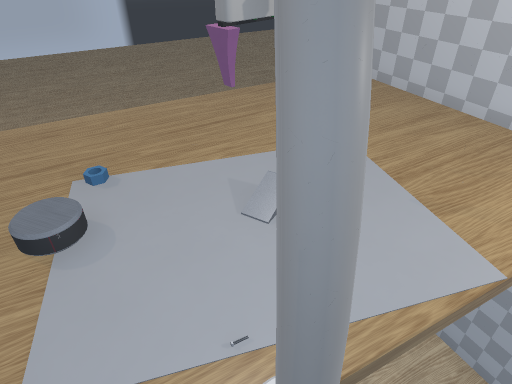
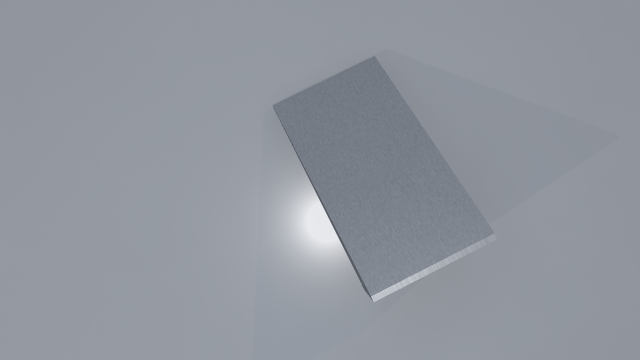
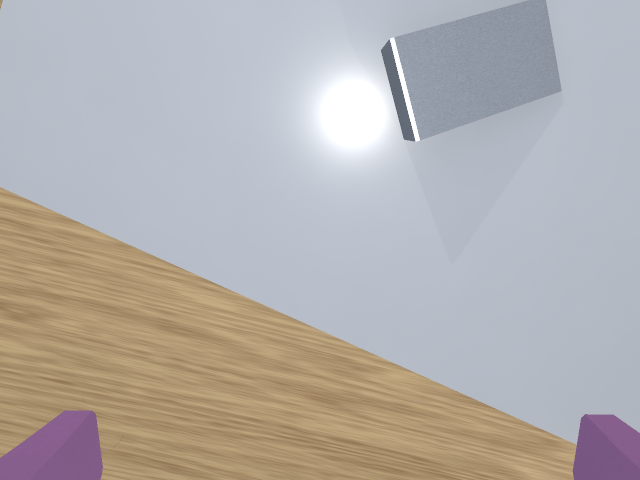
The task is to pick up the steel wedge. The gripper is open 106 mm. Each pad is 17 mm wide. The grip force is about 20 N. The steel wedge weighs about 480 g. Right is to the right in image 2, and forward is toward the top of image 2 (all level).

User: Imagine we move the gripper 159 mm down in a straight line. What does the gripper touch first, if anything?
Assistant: The table
